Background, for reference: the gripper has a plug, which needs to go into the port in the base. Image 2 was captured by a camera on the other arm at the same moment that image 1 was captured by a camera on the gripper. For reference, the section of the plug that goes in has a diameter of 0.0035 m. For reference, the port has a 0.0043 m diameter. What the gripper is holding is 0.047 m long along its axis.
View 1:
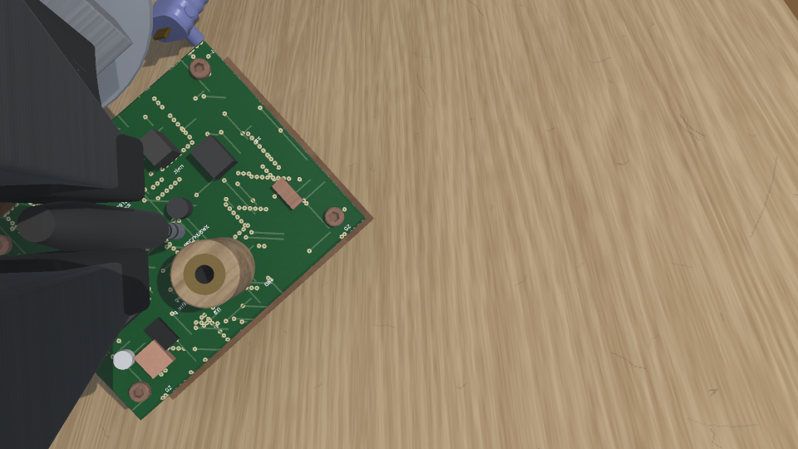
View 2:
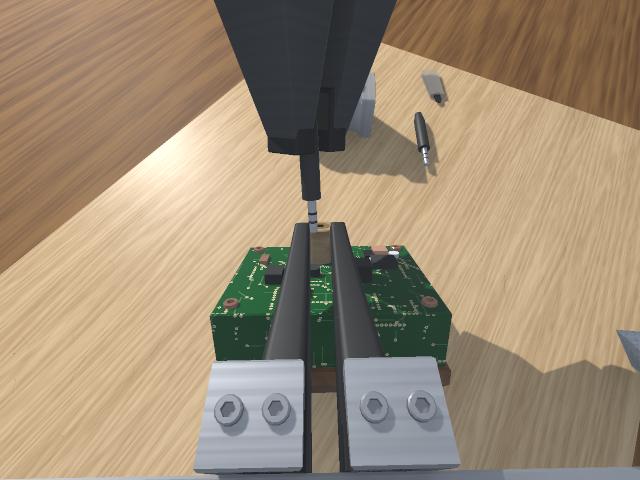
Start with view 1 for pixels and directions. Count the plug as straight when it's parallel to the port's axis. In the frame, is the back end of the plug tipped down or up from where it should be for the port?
up

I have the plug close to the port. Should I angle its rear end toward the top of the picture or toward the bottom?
Bottom

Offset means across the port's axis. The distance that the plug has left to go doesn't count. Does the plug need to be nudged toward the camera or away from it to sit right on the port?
Toward it

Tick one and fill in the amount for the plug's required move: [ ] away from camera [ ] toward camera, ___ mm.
Toward camera, 4 mm

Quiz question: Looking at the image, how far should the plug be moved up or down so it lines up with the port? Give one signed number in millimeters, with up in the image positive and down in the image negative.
-11 mm

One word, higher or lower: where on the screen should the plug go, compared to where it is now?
lower

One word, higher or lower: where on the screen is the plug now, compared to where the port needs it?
higher
